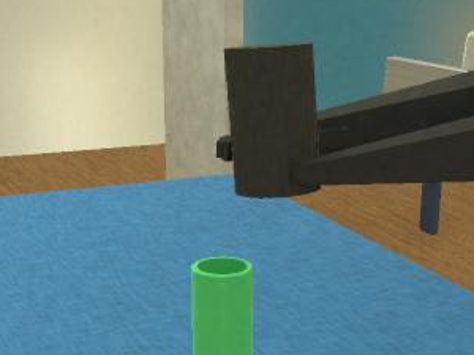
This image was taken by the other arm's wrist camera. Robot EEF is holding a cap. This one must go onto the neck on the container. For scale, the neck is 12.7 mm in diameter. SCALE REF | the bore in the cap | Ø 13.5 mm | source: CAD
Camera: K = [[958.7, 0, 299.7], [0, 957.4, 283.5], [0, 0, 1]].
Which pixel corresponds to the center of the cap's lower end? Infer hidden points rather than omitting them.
(278, 190)
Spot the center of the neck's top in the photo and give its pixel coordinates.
(222, 266)
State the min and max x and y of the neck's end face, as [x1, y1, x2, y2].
[191, 256, 253, 276]
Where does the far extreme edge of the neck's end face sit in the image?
(223, 256)
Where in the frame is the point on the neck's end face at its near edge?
(221, 276)
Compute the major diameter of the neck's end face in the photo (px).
62 px
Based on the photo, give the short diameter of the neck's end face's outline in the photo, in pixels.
20 px
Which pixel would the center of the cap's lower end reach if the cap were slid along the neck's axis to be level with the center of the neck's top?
(277, 247)
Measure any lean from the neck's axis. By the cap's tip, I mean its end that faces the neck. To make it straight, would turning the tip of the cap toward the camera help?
No
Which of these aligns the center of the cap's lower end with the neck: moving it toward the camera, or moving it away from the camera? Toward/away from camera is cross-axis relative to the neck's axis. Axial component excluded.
Toward
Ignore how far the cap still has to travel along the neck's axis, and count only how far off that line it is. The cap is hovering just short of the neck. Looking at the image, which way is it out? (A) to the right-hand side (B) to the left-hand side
A
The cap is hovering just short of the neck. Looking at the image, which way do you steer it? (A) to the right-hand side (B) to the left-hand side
B
